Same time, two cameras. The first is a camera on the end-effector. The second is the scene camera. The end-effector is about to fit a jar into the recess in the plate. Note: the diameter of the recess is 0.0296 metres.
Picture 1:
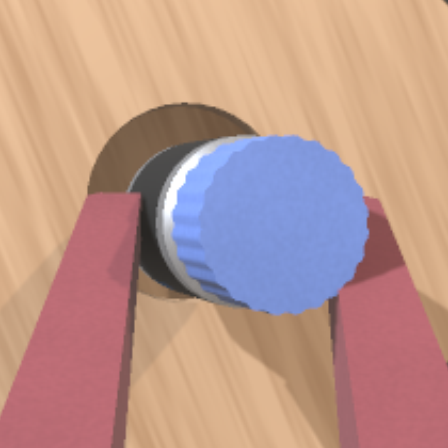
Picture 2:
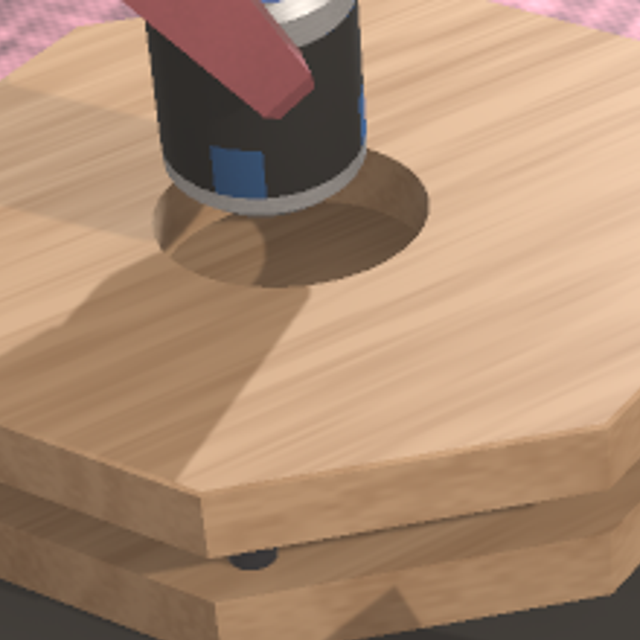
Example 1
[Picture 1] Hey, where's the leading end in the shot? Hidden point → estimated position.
(192, 217)

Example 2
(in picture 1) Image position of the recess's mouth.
(187, 203)

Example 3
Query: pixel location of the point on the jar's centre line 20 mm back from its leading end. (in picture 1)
(234, 221)

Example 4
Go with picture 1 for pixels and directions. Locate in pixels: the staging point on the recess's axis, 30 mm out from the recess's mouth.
(215, 203)

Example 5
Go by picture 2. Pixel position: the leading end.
(266, 163)

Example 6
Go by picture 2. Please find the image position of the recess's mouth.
(290, 211)

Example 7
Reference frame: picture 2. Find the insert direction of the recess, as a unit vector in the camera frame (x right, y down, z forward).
[0.03, 0.76, 0.65]

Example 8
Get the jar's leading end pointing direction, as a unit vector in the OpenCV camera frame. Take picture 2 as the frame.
[0.00, 0.65, 0.76]

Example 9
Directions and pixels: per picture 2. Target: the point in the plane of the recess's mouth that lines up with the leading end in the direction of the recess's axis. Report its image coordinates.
(271, 214)

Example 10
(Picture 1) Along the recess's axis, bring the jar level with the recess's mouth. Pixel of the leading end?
(187, 217)

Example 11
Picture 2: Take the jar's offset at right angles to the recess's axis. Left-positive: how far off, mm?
2 mm

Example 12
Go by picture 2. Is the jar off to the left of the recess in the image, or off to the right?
It's off to the left.

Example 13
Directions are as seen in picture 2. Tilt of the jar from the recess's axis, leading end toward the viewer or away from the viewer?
Away

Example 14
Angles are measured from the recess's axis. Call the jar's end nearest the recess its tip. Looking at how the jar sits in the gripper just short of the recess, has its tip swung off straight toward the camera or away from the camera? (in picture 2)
Its tip has swung 9° away from the camera.
